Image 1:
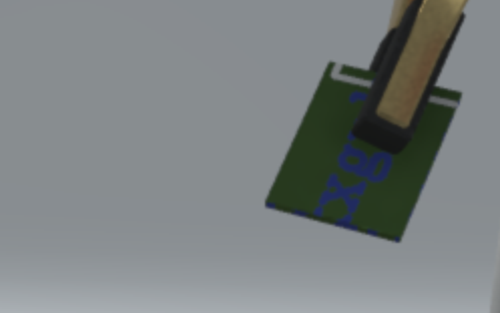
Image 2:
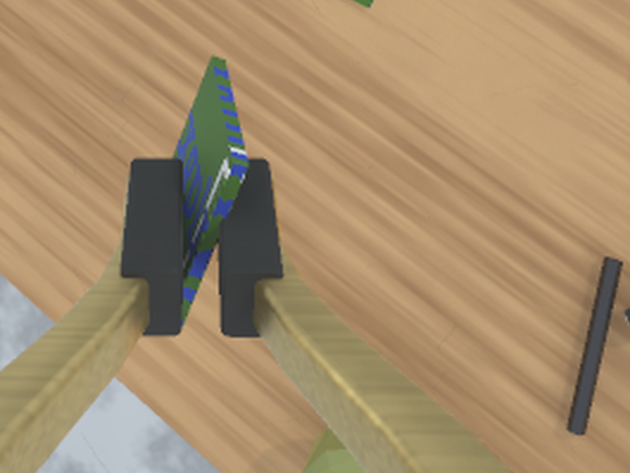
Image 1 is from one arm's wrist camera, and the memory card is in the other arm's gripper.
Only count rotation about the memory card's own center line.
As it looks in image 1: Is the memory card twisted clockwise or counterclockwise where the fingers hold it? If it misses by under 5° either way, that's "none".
counterclockwise

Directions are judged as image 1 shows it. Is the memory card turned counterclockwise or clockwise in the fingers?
counterclockwise

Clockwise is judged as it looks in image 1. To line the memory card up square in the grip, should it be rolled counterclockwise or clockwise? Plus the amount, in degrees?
20° clockwise

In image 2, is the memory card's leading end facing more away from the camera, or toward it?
away

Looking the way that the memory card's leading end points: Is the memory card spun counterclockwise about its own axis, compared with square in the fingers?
no
